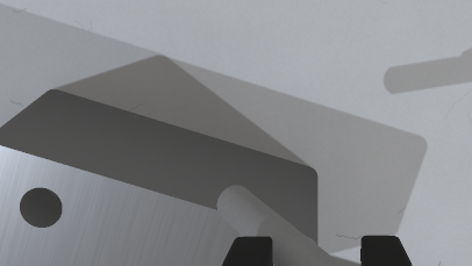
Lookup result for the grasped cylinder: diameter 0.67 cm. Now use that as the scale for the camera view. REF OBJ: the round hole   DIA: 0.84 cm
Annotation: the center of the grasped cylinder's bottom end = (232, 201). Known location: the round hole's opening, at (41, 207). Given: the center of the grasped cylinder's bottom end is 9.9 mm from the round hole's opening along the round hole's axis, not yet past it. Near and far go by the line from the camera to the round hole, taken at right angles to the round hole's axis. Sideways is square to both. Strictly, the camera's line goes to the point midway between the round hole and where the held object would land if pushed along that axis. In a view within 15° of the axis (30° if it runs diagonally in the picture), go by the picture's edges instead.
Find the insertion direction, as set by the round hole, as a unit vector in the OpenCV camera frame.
[-0.03, -0.16, 0.99]
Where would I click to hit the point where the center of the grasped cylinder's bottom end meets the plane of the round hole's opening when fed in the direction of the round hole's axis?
(237, 182)
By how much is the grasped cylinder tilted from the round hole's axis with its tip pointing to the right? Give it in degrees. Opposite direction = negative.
-25
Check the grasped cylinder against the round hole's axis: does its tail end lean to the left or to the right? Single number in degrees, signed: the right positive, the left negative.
25
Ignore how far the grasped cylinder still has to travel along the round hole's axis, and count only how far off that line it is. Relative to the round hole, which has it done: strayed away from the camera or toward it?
toward
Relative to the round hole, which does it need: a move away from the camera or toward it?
away
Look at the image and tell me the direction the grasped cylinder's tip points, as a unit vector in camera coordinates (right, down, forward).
[-0.51, -0.15, 0.85]
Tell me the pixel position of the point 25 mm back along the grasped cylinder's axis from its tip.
(294, 253)
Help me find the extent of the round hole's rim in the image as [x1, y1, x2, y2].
[19, 187, 62, 227]
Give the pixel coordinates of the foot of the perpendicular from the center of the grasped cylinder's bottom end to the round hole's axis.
(23, 228)
